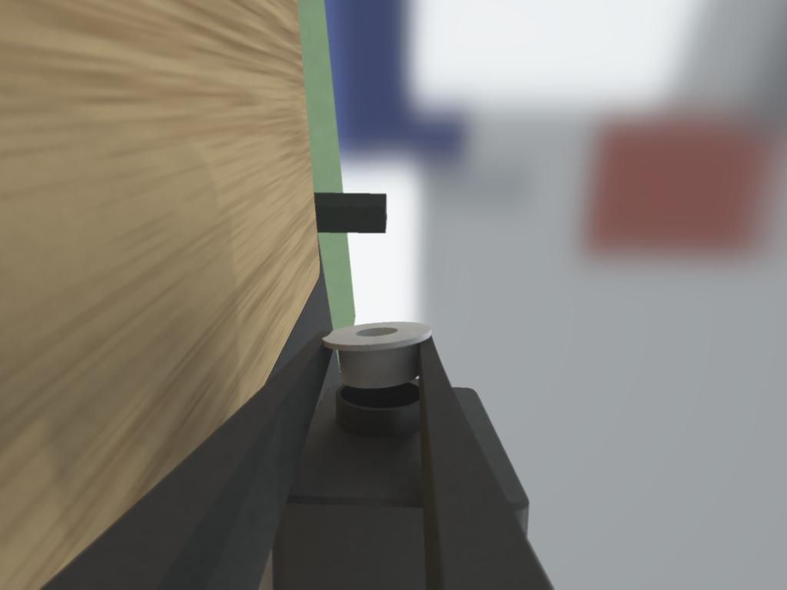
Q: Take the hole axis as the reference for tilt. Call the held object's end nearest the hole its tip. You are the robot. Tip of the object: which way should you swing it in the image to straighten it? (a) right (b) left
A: b
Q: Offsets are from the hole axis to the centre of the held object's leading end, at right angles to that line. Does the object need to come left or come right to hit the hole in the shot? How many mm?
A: Right, 0.6 mm
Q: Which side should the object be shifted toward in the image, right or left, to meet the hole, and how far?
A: Right, 0.6 mm
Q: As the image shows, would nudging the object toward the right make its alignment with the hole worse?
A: No
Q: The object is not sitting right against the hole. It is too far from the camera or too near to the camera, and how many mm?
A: Too far from the camera, by 4.0 mm.
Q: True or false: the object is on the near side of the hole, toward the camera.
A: False
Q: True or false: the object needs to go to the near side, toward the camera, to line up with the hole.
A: True
